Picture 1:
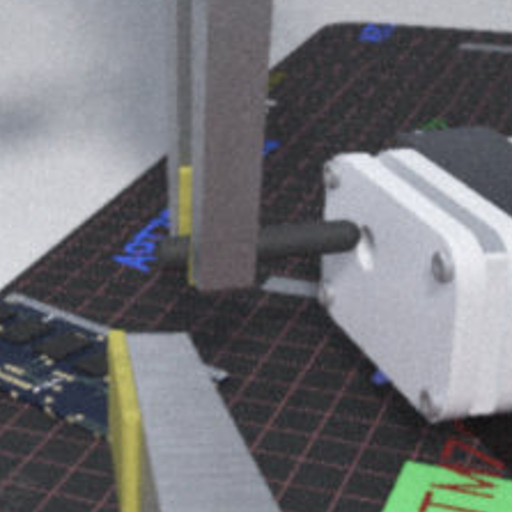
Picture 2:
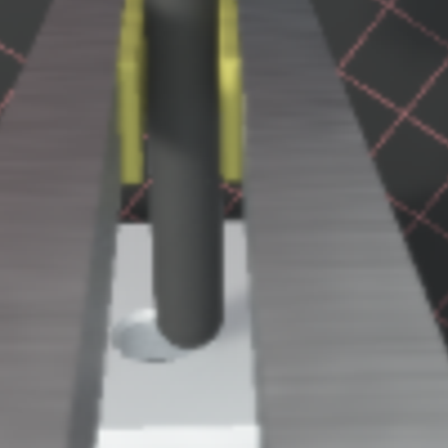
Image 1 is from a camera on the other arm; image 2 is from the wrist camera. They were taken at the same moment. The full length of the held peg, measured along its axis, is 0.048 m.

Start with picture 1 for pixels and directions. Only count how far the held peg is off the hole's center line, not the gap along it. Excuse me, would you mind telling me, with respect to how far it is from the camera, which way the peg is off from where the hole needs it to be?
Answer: Too far from the camera
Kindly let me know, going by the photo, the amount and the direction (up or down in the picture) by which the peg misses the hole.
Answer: Up, 3.3 mm
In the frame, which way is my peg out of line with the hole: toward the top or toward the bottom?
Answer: top
